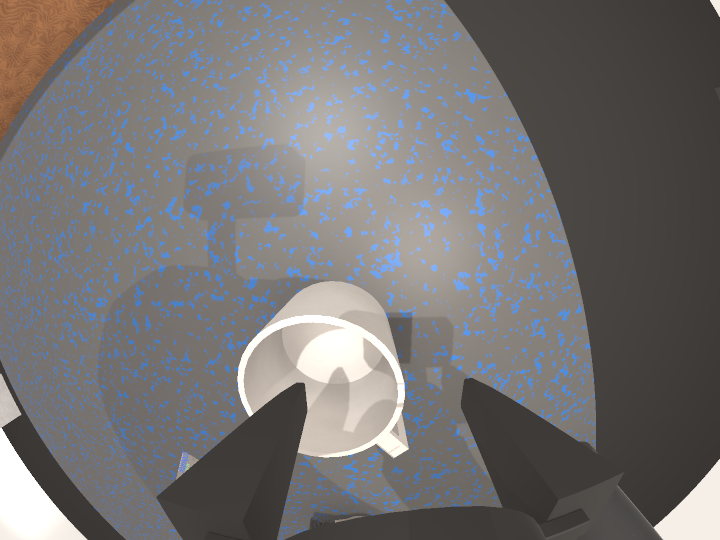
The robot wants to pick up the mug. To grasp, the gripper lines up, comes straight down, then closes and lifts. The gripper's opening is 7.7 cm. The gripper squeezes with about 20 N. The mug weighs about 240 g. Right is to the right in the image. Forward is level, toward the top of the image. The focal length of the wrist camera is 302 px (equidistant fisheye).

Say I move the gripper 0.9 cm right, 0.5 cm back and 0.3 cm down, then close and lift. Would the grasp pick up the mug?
No

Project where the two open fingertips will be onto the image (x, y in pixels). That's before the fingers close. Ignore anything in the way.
(326, 402) and (476, 396)
